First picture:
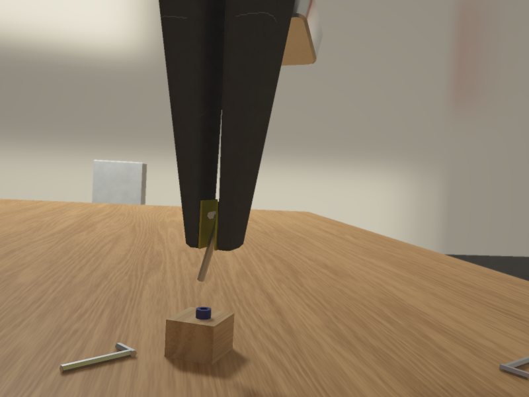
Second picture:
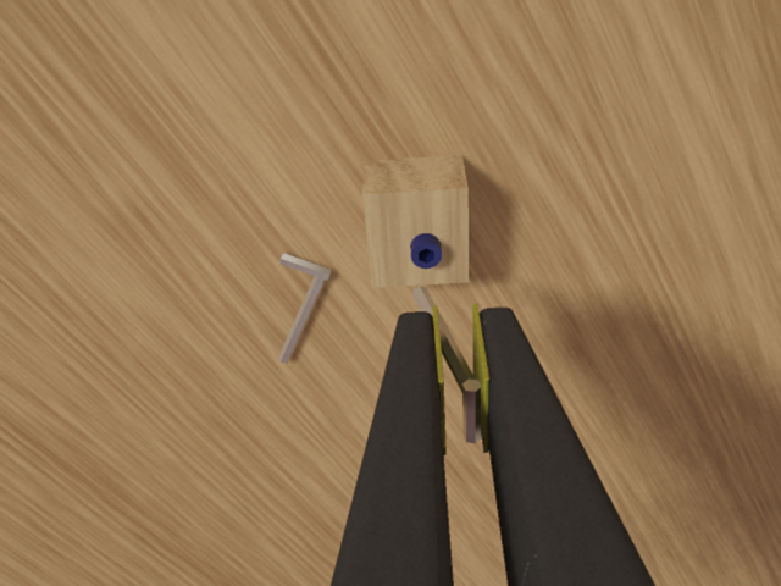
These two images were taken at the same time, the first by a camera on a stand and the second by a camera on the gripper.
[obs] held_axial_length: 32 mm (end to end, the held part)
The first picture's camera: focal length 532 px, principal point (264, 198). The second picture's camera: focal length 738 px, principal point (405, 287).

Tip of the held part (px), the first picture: (200, 280)
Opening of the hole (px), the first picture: (203, 308)
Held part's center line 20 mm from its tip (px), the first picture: (213, 236)
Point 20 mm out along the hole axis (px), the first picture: (205, 262)
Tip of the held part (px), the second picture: (419, 291)
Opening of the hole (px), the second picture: (426, 255)
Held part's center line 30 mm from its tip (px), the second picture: (471, 390)
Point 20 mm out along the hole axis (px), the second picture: (430, 312)
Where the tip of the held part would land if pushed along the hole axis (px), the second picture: (417, 258)
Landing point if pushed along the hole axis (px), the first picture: (199, 308)
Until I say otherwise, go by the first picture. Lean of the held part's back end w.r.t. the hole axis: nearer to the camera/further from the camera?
Nearer
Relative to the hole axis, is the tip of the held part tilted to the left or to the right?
Left
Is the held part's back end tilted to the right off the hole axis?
Yes
